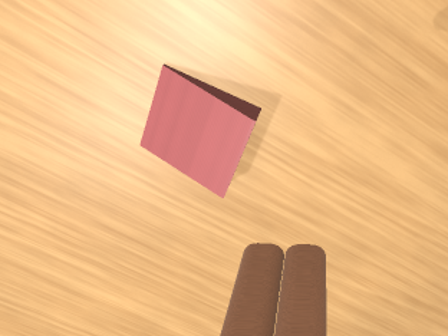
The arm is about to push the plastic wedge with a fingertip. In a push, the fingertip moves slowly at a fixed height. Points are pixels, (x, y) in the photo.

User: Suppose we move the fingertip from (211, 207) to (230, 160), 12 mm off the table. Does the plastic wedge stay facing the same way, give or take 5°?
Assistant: No.
